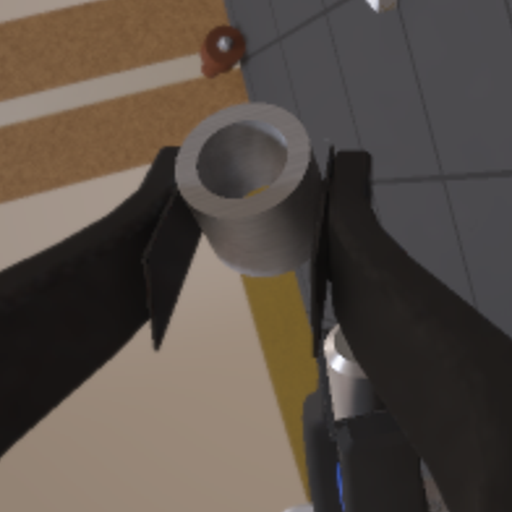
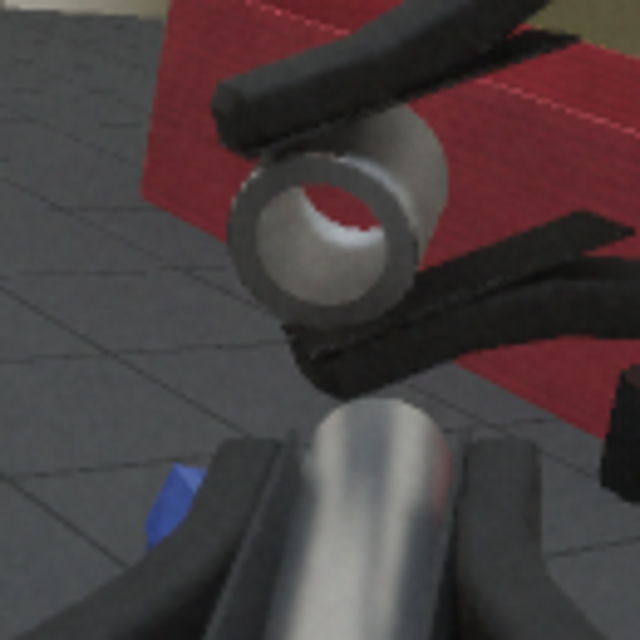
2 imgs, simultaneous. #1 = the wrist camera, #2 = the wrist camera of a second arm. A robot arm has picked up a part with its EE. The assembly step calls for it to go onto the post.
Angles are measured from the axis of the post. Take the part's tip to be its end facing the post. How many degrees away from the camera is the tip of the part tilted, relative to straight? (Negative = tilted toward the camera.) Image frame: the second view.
10°
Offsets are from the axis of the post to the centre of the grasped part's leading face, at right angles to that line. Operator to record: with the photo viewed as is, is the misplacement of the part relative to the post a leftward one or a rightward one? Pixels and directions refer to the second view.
Leftward
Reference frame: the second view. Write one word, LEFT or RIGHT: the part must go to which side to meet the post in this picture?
RIGHT
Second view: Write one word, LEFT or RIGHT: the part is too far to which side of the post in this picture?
LEFT
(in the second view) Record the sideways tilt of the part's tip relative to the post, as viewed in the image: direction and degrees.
Left, 6°
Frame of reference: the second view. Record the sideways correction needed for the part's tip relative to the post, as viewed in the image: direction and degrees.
Right, 6°
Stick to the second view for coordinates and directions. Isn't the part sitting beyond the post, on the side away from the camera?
No
